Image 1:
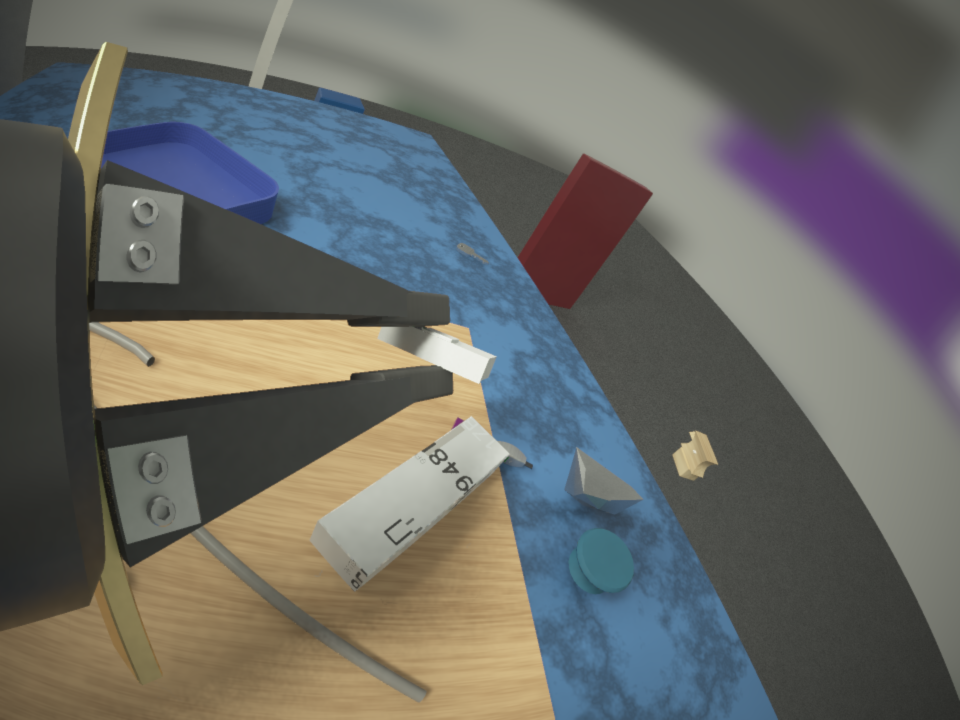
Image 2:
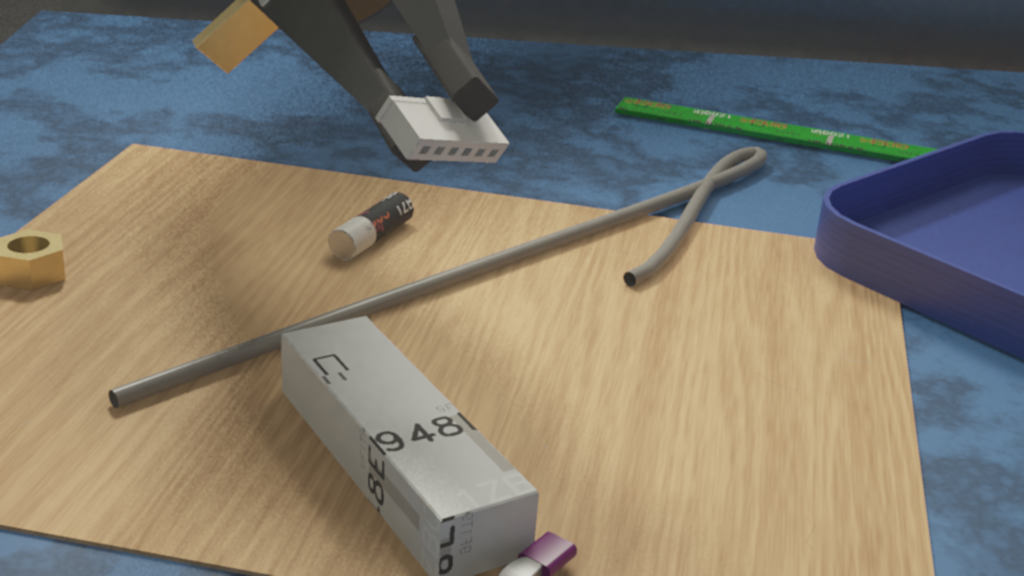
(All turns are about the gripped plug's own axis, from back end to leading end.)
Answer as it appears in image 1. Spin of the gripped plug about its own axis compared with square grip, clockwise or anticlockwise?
clockwise
